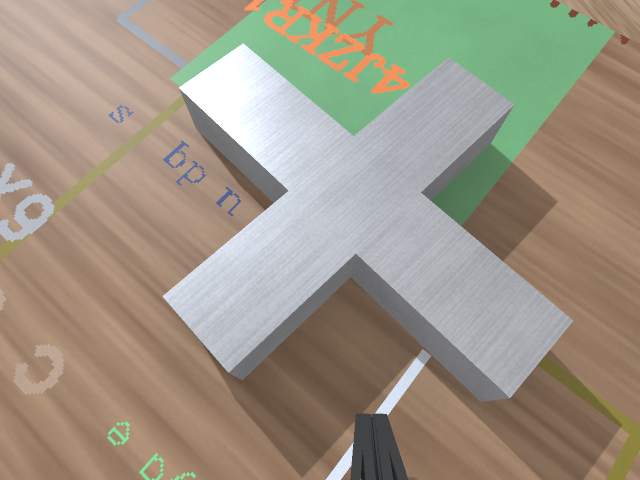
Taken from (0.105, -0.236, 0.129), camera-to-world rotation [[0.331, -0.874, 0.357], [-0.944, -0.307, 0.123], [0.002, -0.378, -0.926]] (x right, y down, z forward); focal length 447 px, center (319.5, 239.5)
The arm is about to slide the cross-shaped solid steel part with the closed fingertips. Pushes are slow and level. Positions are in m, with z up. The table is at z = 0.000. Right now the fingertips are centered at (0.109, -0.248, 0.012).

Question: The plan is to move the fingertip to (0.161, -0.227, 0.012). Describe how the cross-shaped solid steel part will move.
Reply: It slides along with almost no turn.
